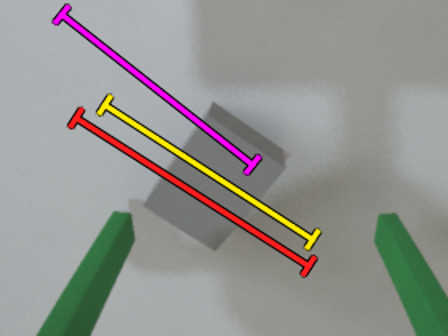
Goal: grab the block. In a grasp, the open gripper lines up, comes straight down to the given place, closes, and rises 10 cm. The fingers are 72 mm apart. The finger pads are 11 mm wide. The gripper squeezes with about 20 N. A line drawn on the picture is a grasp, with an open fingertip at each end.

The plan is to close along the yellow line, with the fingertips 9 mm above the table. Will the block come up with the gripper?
Yes.
